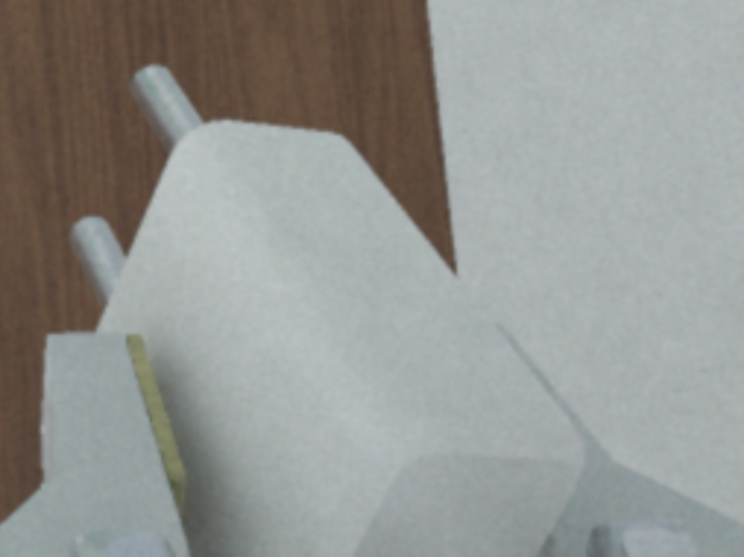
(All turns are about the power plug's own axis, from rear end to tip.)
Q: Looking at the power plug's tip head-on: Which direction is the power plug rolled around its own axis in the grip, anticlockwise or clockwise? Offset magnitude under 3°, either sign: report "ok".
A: Anticlockwise
